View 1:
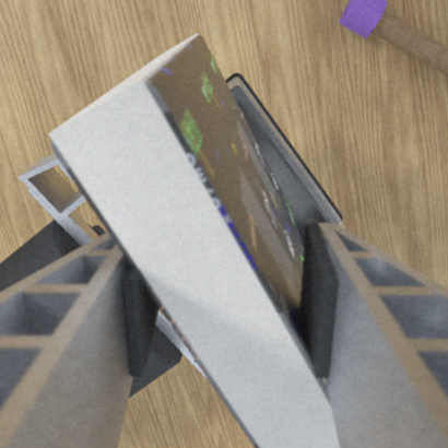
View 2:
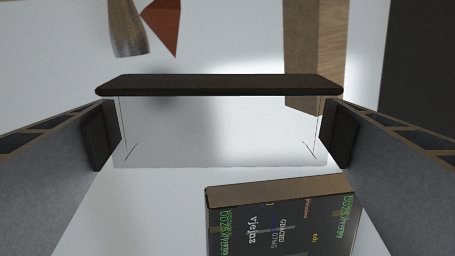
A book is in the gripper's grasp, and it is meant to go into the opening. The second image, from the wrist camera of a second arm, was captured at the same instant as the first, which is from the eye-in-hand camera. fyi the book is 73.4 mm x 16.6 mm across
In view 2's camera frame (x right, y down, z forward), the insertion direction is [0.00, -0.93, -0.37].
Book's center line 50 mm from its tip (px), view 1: (229, 179)

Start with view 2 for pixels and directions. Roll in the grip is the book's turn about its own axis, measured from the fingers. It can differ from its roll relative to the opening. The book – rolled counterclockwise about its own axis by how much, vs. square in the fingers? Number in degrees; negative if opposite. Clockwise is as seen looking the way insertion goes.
29
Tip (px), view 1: (230, 140)
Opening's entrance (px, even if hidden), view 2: (221, 152)
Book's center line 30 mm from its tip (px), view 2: (280, 239)
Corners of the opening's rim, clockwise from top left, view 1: (200, 126), (236, 98), (340, 241), (306, 263)
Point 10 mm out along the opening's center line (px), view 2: (221, 172)
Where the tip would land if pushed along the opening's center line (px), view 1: (230, 129)
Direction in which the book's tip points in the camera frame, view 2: [0.00, -0.93, -0.37]
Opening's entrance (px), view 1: (273, 186)

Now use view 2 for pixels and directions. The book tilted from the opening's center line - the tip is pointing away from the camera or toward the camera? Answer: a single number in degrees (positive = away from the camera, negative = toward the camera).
0
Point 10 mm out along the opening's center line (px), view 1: (275, 193)

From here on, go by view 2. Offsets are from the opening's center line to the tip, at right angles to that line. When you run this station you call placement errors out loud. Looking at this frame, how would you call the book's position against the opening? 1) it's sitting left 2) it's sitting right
2

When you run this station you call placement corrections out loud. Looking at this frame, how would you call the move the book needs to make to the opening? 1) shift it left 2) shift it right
1

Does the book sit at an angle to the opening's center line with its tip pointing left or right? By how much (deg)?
0 degrees

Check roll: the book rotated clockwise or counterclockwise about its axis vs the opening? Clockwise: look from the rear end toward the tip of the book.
Clockwise
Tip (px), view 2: (285, 188)
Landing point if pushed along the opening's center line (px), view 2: (289, 151)

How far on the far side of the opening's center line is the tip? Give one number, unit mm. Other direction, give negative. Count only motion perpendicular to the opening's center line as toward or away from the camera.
4.1
